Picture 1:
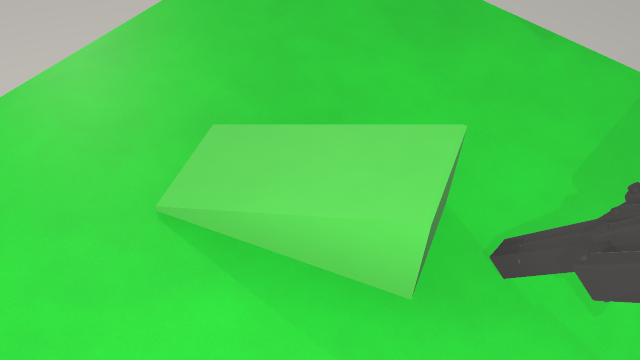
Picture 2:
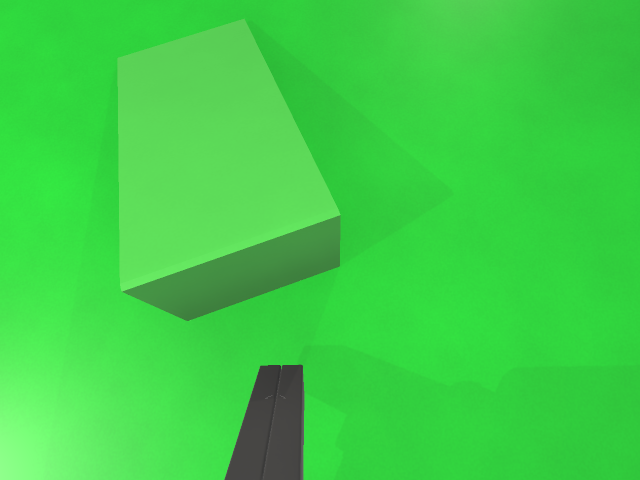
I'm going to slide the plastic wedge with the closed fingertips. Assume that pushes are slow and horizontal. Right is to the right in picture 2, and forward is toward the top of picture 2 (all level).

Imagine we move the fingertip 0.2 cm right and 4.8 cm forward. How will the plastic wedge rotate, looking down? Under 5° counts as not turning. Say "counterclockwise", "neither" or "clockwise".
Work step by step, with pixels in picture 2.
The push goes from (282, 380) to (291, 227).
In picture 2, it goes mostly up.
The center of mass is at (221, 172). Projected to the push's height, it's at (224, 178).
The push's line passes right of the center of mass.
Pushing up, right of the center of mass, turns it counterclockwise.
Answer: counterclockwise

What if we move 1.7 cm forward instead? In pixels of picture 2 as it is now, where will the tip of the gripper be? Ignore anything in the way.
(284, 322)
